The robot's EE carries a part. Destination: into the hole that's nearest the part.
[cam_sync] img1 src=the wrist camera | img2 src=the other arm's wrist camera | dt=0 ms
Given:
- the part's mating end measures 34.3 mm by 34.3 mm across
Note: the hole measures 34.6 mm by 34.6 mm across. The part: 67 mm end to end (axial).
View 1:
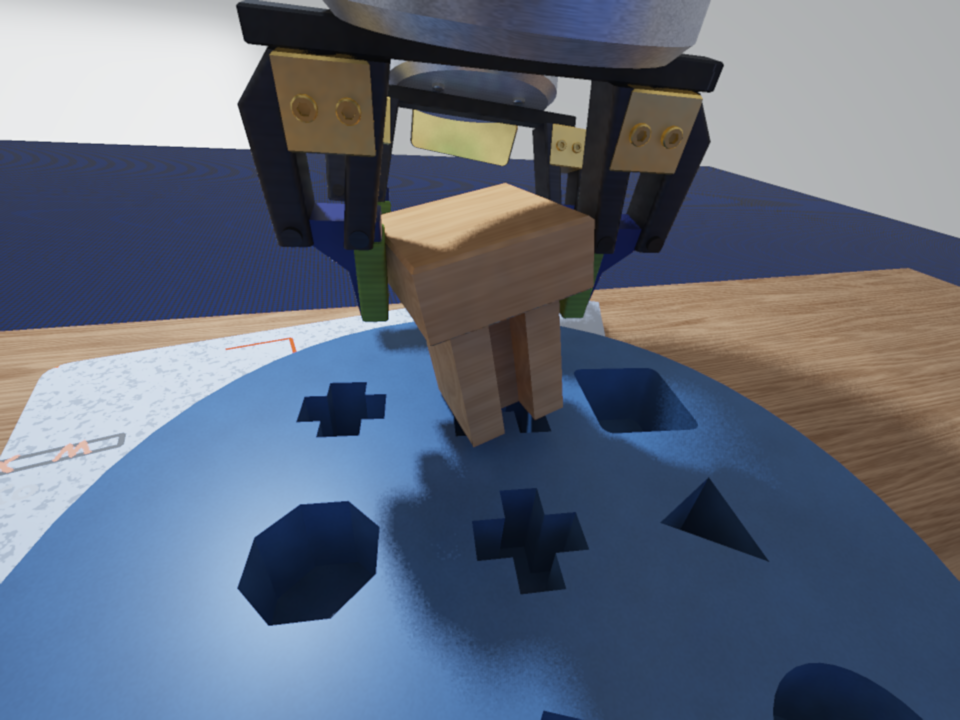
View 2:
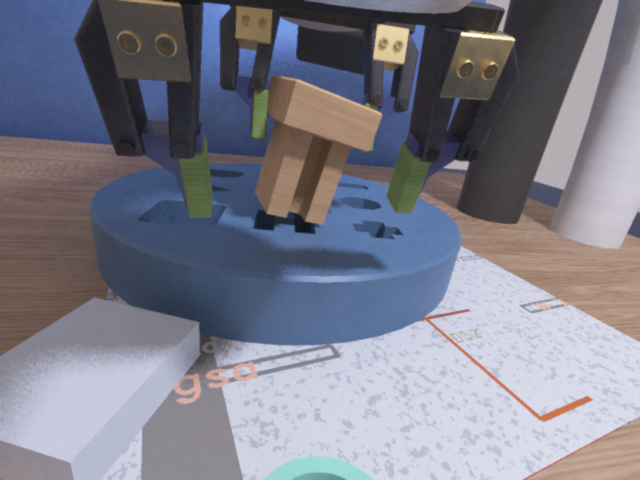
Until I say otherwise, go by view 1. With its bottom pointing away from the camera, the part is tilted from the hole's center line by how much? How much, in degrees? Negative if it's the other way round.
3
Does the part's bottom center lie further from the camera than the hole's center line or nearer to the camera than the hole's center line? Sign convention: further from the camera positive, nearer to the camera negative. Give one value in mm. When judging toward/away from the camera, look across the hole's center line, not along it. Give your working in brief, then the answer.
View 1: bottom at (497, 397), hole at (496, 401)
View 2: bottom at (287, 208), hole at (284, 221)
Let g be the gap along the axis, d the offset away from view 1's camera, and s the offset to the right in view 1
s ≈ 0.2 mm
In view 1 it looks 1.5 mm out along the axis: 0.77 g + 0.64 d = 1.5
In view 2 it looks 7.9 mm out along the axis: 0.94 g - 0.32 d + 0.08 s = 7.9
Solving: g = 6.5 mm, d = -5.5 mm
Answer: -5.5
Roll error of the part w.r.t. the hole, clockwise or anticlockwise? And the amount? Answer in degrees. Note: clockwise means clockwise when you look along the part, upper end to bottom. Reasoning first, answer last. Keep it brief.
Across its bottom, its midline runs from (454, 415) to (537, 380)
Matched to the hole, that would run from (451, 406) to (543, 388)
So it's rolled about 17° anticlockwise
Answer: 17° anticlockwise
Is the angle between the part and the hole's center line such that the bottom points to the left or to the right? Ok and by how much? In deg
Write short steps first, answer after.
Bottom at (497, 397)
50 mm back along its center line: (478, 273)
If it were straight, that would be at (512, 270)
The difference has a component of 33.9 px to the left
At about 3.32 px/mm, that's 33.9 / 3.32 = 10.2 mm
Its upper end leans asin(10.2 / 50) = 12° that way, so its bottom points to the right
Answer: 12° right
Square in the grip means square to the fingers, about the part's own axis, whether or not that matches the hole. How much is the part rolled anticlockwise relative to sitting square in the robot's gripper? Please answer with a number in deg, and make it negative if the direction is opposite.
15
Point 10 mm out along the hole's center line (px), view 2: (286, 204)
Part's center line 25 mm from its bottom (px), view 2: (300, 168)
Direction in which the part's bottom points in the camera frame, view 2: [-0.33, 0.88, 0.34]
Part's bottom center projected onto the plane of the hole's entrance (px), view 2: (286, 218)
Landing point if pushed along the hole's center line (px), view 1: (496, 411)
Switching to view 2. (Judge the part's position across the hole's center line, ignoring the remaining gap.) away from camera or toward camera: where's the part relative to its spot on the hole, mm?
away from camera, 5.3 mm
